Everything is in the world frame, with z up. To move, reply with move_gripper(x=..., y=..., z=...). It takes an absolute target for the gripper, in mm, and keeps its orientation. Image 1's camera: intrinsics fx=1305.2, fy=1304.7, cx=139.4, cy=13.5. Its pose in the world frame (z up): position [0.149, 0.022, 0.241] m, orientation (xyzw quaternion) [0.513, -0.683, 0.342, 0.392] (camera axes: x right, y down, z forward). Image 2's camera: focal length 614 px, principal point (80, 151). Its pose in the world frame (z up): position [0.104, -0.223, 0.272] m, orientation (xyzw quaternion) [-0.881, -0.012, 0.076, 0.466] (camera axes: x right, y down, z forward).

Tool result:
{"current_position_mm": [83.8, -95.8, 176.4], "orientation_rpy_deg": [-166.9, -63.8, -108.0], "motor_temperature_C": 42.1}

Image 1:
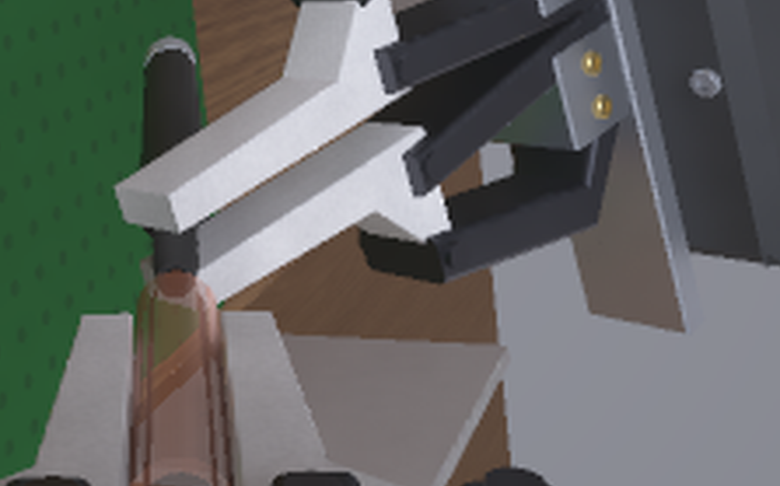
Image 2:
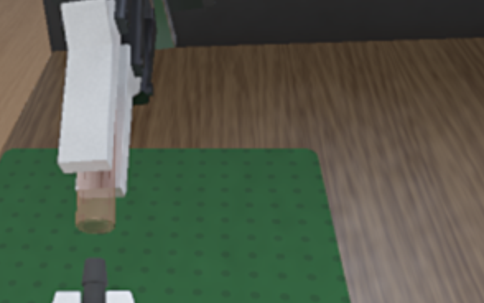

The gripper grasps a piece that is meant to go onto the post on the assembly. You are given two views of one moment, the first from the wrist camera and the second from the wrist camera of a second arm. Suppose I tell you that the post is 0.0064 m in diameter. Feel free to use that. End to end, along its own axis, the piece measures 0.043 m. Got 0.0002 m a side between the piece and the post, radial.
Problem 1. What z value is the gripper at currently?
176.4
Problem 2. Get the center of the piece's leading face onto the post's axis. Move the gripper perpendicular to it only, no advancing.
move_gripper(x=83.8, y=-95.8, z=176.4)
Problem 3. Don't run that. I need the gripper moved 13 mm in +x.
move_gripper(x=96.8, y=-95.8, z=176.4)
